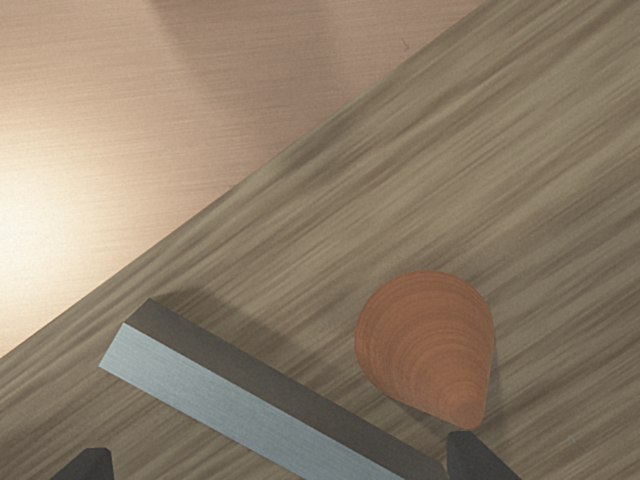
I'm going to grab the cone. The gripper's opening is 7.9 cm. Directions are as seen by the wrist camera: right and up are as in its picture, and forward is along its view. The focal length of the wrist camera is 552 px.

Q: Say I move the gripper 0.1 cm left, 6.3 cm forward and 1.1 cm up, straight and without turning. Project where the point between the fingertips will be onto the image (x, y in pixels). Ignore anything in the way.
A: [289, 355]

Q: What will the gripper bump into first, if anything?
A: The cone
